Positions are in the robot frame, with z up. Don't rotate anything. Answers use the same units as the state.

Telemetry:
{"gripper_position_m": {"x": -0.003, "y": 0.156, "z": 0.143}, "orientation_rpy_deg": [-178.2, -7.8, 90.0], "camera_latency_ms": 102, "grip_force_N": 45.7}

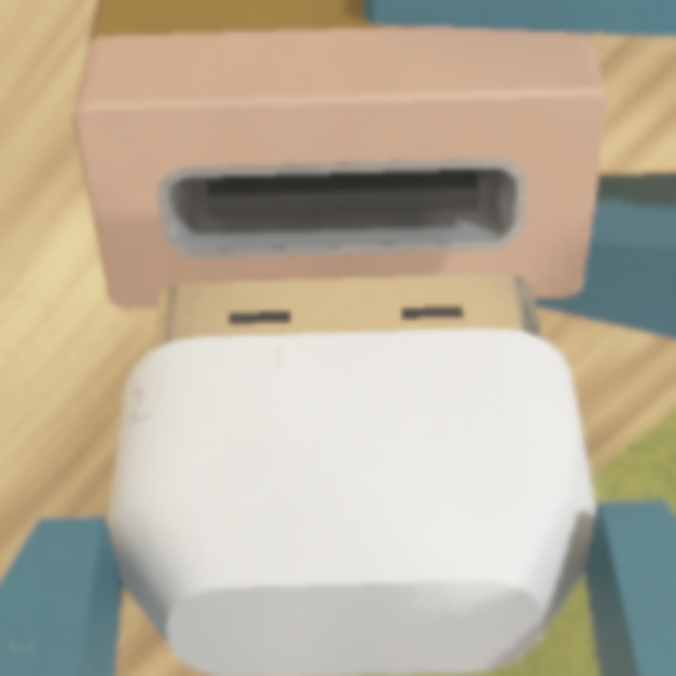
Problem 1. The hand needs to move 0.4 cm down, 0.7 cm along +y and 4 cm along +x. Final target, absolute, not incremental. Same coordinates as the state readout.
{"x": 0.037, "y": 0.163, "z": 0.139}
